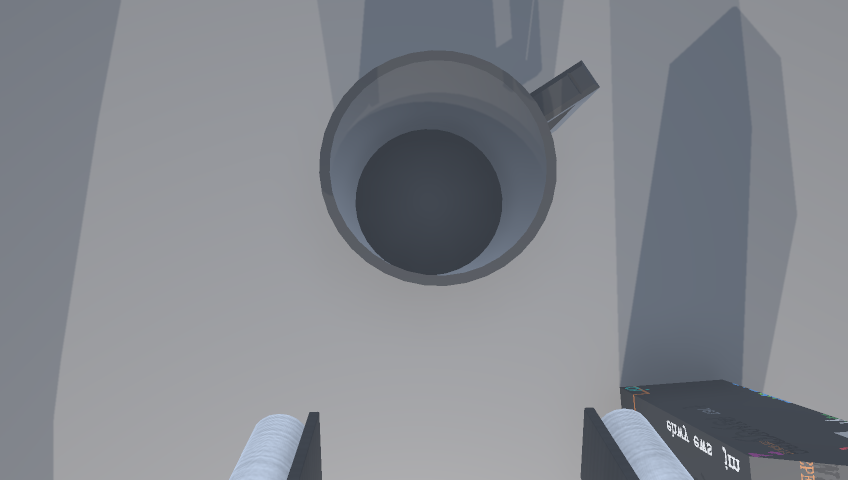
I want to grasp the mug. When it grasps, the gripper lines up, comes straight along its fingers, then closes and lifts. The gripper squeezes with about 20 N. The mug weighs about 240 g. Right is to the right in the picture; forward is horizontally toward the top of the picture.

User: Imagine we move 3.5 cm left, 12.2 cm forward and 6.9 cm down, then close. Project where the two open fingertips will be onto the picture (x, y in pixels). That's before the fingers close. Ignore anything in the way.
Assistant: [255, 53] and [427, 53]

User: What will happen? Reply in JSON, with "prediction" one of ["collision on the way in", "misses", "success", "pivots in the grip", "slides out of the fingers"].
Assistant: {"prediction": "collision on the way in"}
